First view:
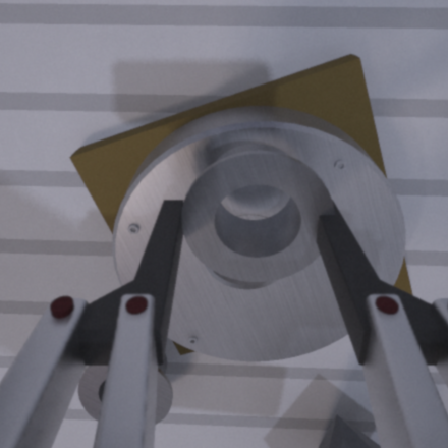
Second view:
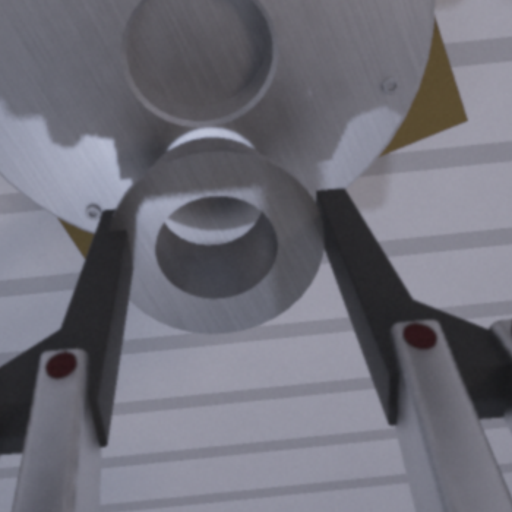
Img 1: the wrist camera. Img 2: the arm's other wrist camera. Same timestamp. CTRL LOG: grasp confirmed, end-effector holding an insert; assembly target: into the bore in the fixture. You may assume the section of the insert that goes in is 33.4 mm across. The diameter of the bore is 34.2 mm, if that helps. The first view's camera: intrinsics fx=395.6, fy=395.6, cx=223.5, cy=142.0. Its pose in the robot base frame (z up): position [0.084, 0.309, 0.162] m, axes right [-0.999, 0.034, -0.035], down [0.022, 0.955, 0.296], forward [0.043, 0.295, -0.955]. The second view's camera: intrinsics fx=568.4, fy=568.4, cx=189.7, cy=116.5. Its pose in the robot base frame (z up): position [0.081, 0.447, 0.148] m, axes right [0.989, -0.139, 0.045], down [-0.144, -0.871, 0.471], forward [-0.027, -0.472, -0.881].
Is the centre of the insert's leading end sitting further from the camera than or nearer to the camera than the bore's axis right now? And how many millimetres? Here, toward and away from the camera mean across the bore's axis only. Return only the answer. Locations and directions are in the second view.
Further, 33.9 mm

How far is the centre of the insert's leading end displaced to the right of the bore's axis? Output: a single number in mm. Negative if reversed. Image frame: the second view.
0.6
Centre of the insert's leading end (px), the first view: (254, 188)
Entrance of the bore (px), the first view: (248, 253)
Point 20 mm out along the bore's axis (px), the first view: (251, 290)
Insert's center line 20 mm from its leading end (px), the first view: (257, 222)
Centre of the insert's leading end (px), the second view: (211, 200)
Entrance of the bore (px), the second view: (199, 55)
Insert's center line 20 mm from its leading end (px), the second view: (216, 249)
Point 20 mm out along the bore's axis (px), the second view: (201, 84)
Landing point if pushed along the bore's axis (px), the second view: (210, 183)
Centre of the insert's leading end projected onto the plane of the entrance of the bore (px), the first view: (252, 177)

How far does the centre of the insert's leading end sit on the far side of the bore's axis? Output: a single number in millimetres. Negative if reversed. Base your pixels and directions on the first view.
-33.5

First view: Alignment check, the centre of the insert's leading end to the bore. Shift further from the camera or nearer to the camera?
Further
